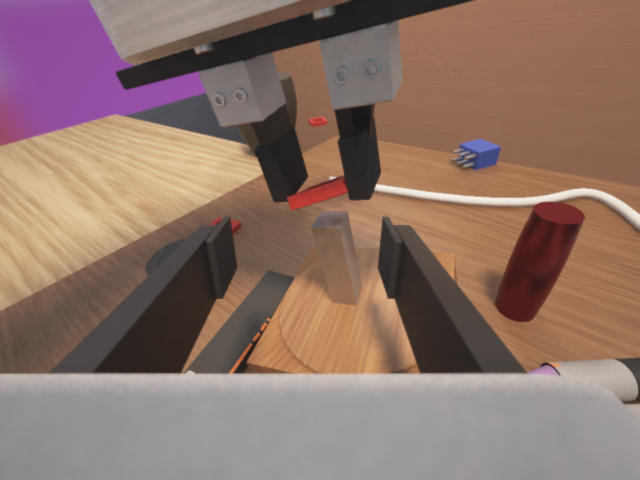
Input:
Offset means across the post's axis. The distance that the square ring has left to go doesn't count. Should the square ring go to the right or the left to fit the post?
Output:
It should go to the left.
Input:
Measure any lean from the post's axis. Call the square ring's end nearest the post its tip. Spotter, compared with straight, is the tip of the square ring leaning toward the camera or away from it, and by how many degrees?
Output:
Toward the camera, 21°
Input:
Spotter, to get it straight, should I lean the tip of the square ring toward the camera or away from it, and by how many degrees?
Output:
Away from the camera, 21°
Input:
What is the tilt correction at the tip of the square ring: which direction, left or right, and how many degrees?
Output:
Left, 6°
